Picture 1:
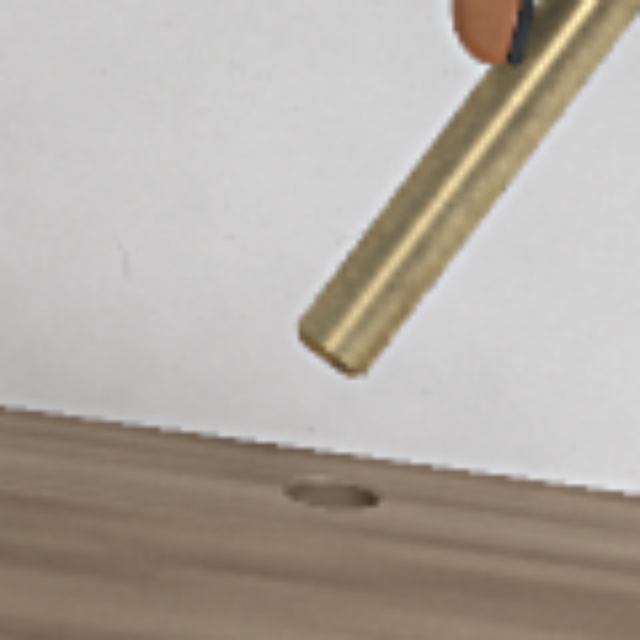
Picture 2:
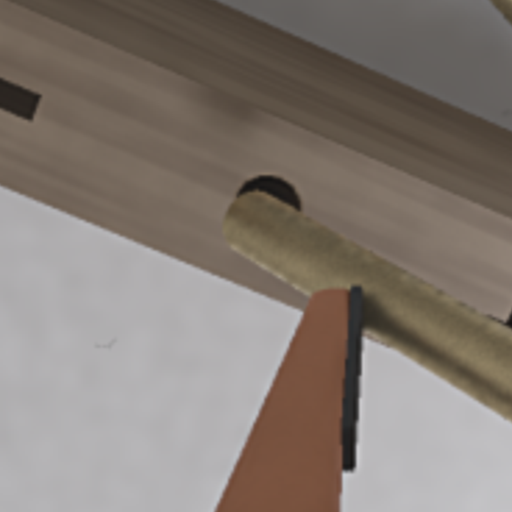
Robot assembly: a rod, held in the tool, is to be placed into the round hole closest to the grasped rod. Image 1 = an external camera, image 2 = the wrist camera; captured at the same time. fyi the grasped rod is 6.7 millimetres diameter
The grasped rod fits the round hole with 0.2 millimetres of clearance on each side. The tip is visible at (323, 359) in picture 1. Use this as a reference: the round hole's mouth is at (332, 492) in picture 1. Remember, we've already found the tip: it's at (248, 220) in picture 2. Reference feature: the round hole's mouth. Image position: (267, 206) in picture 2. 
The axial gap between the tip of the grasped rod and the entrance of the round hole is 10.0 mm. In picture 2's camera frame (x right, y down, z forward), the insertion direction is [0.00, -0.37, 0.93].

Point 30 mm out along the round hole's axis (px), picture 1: (369, 114)
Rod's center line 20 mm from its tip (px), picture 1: (481, 149)
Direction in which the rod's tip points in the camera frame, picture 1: [-0.60, 0.80, 0.07]
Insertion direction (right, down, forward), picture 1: [-0.09, 0.95, 0.30]
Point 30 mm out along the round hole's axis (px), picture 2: (236, 322)
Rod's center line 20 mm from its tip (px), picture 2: (346, 278)
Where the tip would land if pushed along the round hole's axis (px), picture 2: (257, 186)
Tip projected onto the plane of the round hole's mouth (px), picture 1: (311, 482)

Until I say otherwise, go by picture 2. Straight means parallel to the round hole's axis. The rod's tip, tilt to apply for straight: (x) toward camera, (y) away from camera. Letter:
x

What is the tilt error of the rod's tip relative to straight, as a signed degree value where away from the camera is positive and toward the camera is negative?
+13°

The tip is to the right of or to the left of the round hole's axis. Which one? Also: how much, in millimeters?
Left, 1.6 mm

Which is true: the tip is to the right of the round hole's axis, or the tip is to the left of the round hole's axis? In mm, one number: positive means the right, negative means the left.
-1.6

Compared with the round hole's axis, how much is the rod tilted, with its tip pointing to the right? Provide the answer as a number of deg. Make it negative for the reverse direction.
-32

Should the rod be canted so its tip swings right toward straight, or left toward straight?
Right

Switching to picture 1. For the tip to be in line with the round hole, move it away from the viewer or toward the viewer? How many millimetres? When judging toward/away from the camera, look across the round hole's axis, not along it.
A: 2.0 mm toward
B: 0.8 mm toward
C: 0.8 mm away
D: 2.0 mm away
A
